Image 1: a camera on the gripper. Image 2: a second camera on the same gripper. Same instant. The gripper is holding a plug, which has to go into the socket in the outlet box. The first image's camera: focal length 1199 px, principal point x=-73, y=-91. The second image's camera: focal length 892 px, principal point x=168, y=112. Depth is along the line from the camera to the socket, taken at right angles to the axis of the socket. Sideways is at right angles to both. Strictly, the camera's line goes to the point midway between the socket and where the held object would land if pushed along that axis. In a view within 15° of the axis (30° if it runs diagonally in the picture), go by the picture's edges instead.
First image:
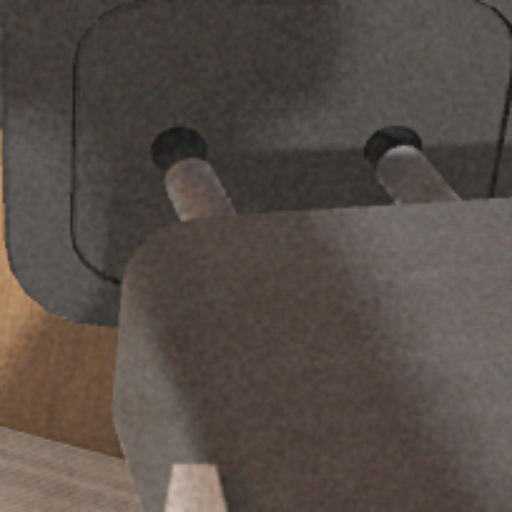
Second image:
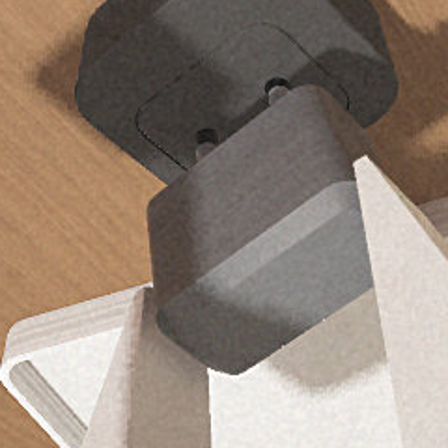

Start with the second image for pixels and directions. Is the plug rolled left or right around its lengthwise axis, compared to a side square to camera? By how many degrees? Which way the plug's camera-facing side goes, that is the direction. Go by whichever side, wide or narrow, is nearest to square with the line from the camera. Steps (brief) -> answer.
Across its tip, its midline runs from x=198, y=156 to x=286, y=87
Square to the camera, that would run from x=186, y=137 to x=297, y=107
So it's rolled about 27° left
Answer: left, 27°
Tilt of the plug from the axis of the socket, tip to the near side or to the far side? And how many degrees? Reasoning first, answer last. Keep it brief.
Tip at x=241, y=122
30 mm back along its center line: x=267, y=216
If it were straight, that would be at x=248, y=228
The difference has a component of 10.3 px to the near side
At about 4.12 px/mm, that's 10.3 / 4.12 = 2.5 mm
Its back end leans asin(2.5 / 30) = 5° that way, so its tip points to the far side
Answer: far side, 5°
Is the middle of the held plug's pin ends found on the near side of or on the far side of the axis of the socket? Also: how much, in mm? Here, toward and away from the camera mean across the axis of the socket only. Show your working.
The second image: tip at x=241, y=122, socket at x=241, y=113
The first image: tip at x=293, y=169, socket at x=285, y=150
Let g be the gap along the axis, d the offset away from the second image's camera, and s the offset to the right in the second image
s ≈ 0.0 mm
In the second image it looks 1.8 mm out along the axis: 0.61 g + 0.79 d = 1.8
In the first image it looks 0.0 mm across the axis (right is positive): -0.88 d + 0.48 s = 0.0
Solving: g = 3.0 mm, d = 0.0 mm
Answer: 0.0 mm
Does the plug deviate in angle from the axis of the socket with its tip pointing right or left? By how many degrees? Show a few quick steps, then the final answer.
Tip at x=241, y=122
30 mm back along its center line: x=267, y=216
If it were straight, that would be at x=248, y=228
The difference has a component of 19.6 px right
At about 5.77 px/mm, that's 19.6 / 5.77 = 3.4 mm
Its back end leans asin(3.4 / 30) = 7° that way, so its tip points left
Answer: left, 7°
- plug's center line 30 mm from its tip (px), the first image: x=471, y=441
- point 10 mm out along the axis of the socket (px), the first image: x=314, y=219
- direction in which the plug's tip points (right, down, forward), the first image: [-0.10, -0.39, 0.92]
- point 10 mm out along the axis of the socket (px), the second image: x=243, y=144
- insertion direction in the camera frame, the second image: [0.03, -0.61, 0.79]
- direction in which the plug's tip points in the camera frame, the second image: [-0.08, -0.53, 0.84]
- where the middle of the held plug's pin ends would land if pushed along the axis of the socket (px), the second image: x=241, y=113
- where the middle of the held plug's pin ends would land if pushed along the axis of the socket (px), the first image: x=285, y=150
